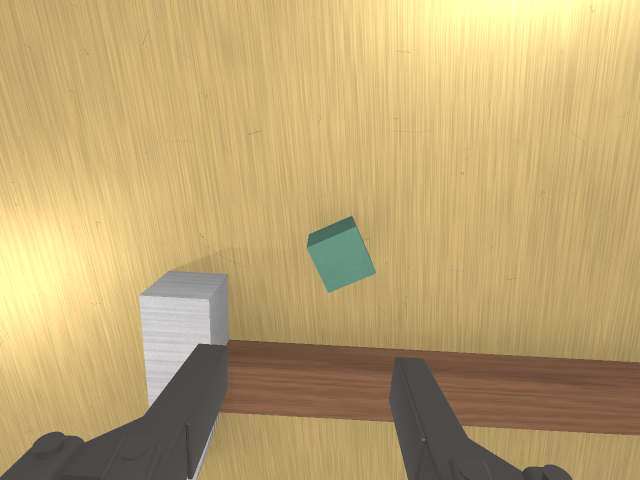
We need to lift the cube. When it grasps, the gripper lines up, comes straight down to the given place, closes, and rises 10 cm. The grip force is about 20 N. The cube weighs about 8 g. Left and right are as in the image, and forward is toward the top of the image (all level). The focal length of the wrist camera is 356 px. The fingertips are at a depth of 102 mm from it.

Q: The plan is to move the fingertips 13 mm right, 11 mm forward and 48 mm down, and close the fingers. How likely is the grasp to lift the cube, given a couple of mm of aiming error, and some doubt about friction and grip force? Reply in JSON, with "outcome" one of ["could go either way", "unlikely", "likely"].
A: {"outcome": "likely"}

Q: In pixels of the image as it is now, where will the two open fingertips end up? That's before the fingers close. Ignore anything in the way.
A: (288, 272) and (403, 279)

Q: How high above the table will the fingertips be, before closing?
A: 16 mm
